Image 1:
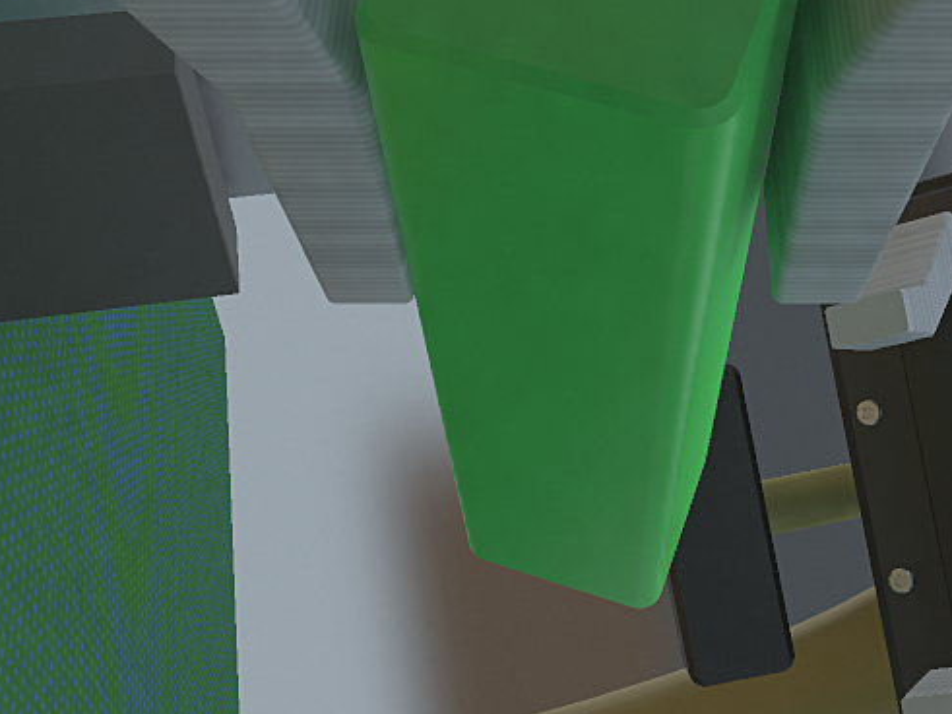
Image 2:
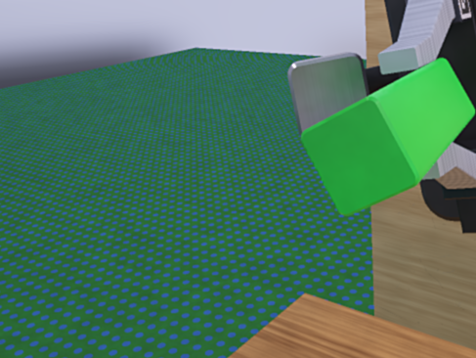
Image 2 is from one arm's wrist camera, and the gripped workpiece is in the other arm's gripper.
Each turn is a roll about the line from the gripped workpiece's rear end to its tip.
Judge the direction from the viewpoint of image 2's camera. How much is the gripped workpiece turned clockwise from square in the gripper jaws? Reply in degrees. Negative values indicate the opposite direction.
-19
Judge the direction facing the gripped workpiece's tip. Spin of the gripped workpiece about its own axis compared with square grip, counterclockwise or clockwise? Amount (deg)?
19° counterclockwise
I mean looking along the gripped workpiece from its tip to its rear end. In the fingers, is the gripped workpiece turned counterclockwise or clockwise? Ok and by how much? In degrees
19° counterclockwise
